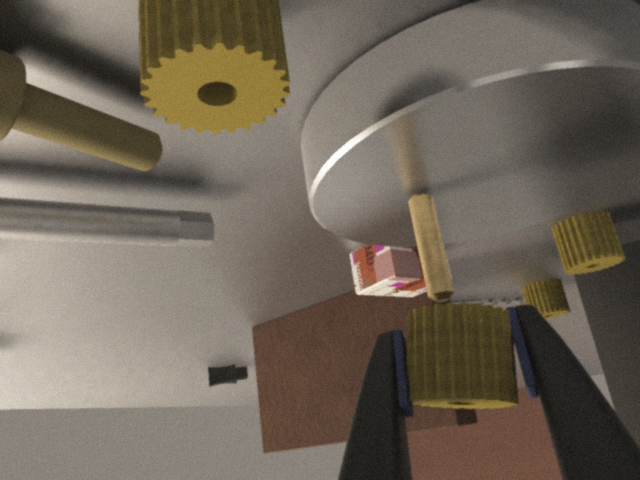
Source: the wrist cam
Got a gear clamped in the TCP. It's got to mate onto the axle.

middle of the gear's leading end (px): (457, 315)
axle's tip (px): (442, 300)
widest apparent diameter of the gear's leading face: 93 px
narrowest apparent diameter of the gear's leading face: 22 px
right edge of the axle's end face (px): (449, 299)
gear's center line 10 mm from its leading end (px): (460, 361)
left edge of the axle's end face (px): (435, 301)
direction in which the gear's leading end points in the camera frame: [0.05, -0.93, 0.37]
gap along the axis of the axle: 0.42 cm
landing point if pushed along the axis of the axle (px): (453, 297)
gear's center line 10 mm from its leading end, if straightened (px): (468, 361)
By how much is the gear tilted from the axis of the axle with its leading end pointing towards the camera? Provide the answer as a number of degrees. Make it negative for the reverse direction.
-4
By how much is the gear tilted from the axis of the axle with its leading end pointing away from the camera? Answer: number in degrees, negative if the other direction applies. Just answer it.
4
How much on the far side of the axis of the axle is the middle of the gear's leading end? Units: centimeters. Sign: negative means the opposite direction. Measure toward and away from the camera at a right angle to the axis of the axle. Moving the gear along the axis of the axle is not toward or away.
-0.07
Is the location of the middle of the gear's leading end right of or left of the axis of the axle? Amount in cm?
0.26 cm right
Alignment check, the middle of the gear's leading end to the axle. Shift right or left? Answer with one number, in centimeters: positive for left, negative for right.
0.26
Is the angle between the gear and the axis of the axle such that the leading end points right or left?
right
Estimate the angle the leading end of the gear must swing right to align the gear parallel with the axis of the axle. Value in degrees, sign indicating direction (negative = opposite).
-10
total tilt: 11°
